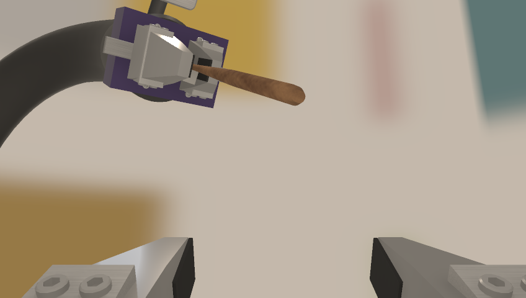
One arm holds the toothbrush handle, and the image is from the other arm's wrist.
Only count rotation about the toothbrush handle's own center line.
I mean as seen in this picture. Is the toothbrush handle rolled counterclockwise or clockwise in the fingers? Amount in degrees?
5 degrees clockwise
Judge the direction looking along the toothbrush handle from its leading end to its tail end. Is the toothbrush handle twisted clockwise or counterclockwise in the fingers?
clockwise
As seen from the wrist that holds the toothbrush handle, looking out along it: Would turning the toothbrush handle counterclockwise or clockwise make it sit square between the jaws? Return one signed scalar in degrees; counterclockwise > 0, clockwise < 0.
-5
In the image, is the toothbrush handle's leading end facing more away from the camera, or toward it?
toward
